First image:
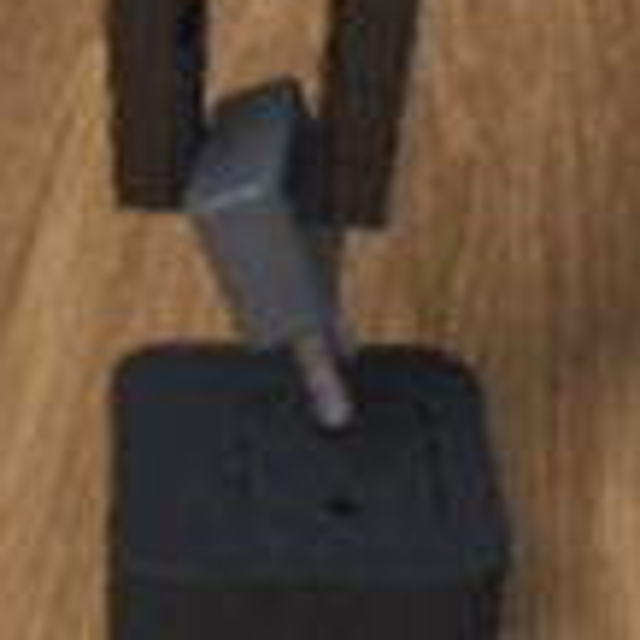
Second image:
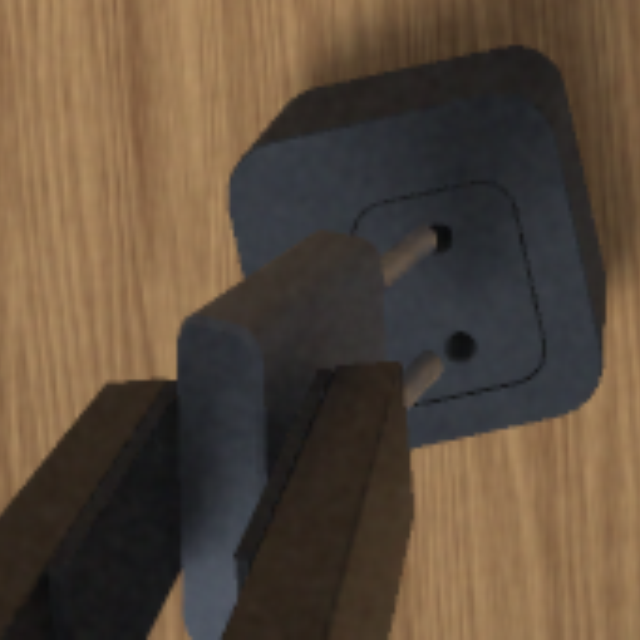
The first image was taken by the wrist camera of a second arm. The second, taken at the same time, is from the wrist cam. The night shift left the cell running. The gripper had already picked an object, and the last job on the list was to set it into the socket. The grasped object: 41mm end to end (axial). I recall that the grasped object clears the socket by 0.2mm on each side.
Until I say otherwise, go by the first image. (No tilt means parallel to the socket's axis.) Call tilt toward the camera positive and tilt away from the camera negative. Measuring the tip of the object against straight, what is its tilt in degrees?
+5°
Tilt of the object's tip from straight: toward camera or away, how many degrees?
Toward, 5°
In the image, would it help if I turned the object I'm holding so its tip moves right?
No
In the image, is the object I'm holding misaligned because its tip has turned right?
Yes
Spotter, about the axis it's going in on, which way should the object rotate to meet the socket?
Counterclockwise
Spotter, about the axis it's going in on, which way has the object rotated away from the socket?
Clockwise
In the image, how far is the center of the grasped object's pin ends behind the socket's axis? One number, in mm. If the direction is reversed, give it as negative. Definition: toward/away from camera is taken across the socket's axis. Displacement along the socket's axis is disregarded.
5.5
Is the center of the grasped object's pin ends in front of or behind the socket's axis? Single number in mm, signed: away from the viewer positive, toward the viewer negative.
5.5
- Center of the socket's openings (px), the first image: [340, 464]
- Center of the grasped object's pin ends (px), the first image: [342, 385]
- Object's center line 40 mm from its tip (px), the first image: [245, 144]
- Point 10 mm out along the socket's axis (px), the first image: [345, 408]
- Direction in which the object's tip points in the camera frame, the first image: [0.34, 0.82, 0.45]
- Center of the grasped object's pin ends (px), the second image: [429, 299]
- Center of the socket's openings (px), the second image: [449, 293]
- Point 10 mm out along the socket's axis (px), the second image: [436, 333]
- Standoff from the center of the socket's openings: 10.0 mm
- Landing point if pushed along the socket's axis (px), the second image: [442, 261]
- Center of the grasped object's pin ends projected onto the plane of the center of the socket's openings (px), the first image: [337, 441]
